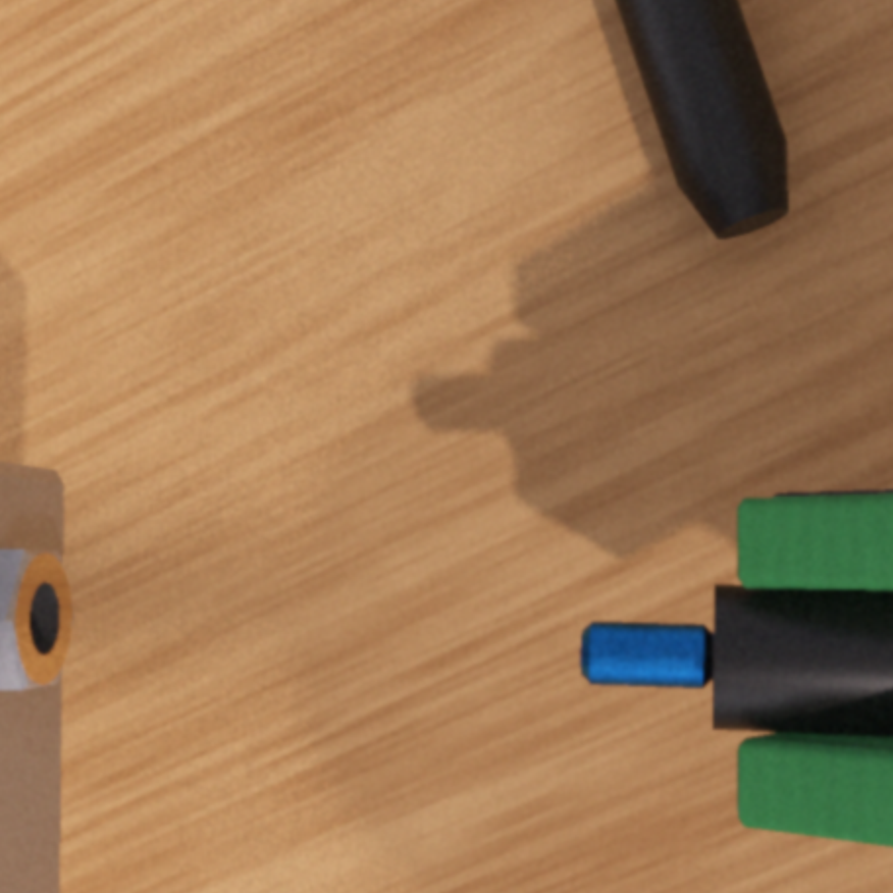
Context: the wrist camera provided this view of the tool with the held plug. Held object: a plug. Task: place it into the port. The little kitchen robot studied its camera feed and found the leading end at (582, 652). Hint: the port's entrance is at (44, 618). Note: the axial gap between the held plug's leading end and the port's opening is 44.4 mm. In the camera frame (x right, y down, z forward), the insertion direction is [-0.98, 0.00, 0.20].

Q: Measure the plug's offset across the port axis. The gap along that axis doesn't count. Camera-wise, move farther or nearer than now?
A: Nearer
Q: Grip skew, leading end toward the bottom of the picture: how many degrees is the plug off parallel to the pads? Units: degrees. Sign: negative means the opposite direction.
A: -0.9
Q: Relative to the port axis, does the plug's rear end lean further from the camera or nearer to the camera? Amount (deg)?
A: 0.0°
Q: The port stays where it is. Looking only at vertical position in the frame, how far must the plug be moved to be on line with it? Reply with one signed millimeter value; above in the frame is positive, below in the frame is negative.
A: +2.3 mm
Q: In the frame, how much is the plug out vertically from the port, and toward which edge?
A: 2.3 mm, toward the bottom edge
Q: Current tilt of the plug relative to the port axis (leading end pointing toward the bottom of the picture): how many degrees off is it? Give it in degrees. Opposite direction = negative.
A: -0.9
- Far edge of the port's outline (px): (60, 619)
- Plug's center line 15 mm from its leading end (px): (761, 658)
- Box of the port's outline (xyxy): [28, 582, 60, 655]
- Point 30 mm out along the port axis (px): (392, 622)
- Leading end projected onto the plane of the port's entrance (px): (95, 645)
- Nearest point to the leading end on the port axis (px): (571, 624)
